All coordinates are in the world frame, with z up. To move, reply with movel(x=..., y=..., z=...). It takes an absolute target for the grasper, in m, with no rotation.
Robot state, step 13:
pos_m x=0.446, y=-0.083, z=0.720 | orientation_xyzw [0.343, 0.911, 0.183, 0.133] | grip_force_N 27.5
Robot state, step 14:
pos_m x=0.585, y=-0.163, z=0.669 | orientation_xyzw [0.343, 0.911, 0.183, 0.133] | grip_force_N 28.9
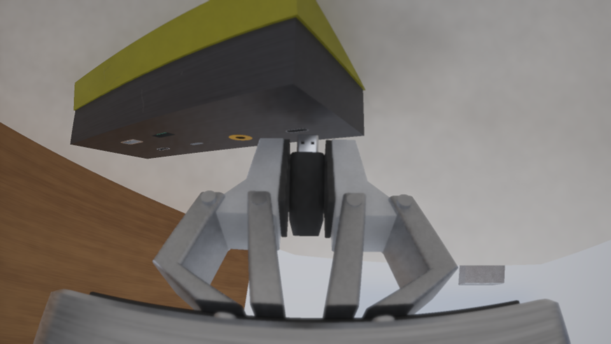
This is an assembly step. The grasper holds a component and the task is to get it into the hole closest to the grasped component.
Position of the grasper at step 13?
x=0.446, y=-0.083, z=0.720
